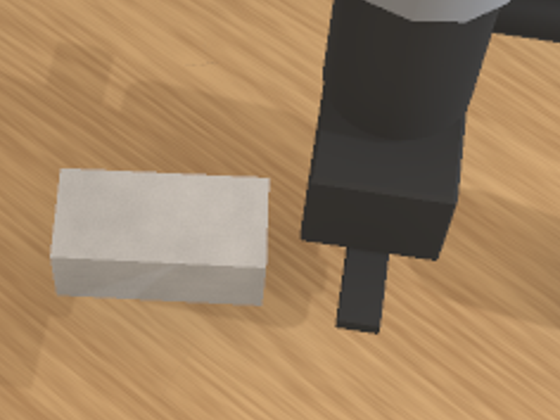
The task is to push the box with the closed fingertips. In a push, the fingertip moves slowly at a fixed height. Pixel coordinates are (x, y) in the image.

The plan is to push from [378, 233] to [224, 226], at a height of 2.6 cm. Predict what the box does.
It slides along with almost no turn.
